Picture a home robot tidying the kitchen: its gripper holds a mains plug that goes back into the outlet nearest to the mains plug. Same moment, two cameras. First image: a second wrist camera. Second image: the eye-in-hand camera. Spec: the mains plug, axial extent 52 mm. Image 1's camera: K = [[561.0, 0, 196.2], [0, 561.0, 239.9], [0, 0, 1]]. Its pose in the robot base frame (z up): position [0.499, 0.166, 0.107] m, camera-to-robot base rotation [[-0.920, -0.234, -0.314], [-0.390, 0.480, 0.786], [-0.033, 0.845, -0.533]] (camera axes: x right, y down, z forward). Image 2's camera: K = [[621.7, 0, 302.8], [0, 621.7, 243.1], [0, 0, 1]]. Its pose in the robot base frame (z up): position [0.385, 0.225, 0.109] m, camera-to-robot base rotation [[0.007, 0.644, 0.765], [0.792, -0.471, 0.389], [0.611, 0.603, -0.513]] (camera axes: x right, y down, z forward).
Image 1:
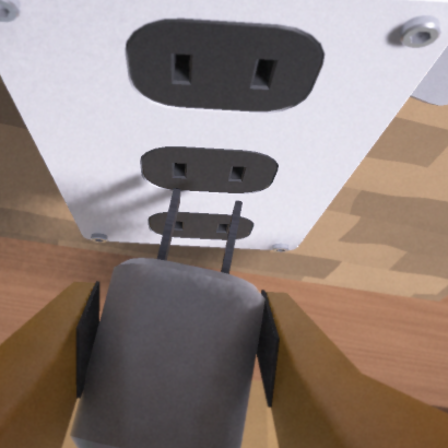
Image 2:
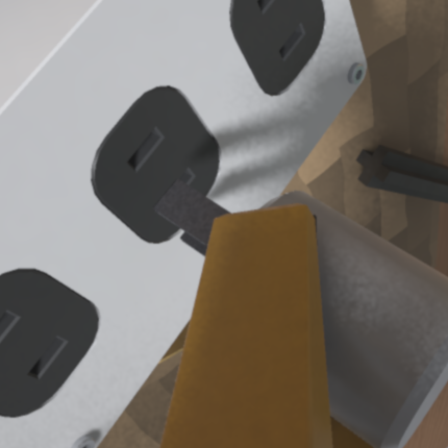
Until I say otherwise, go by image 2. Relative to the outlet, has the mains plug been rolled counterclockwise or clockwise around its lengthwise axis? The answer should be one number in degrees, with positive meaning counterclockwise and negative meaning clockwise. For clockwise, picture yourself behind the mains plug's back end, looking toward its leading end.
0.0
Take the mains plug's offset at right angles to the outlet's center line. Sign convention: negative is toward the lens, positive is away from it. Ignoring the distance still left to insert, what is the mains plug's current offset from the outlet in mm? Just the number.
-1.1
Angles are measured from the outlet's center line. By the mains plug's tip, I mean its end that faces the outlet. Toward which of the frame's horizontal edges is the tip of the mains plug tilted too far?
Toward the top edge
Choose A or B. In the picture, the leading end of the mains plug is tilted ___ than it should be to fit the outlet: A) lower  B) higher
B
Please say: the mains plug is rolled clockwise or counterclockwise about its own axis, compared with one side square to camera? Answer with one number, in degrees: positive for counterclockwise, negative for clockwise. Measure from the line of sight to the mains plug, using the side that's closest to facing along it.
-9.2
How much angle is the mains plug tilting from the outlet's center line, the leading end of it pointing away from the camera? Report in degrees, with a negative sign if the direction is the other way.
-8.2
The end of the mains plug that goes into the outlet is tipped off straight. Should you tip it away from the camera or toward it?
away
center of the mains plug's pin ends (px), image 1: [207, 199]
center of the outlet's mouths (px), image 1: [208, 172]
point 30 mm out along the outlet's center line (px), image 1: [202, 307]
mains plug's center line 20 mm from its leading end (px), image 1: [187, 292]
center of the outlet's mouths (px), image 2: [163, 169]
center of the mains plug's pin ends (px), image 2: [178, 210]
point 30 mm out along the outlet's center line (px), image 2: [293, 237]
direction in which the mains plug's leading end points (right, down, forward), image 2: [-0.80, -0.50, 0.34]
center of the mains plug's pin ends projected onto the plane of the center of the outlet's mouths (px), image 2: [146, 192]
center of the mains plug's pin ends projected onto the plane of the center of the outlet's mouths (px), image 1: [209, 162]
